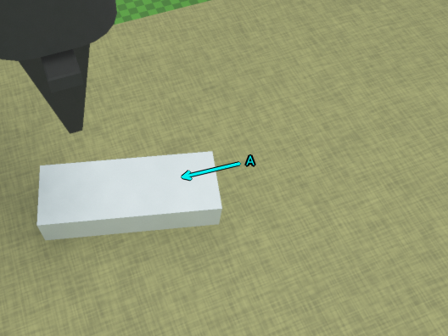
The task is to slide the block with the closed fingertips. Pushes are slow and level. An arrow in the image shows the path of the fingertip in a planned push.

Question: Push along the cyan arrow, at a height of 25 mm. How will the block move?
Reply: It slides along with almost no turn.
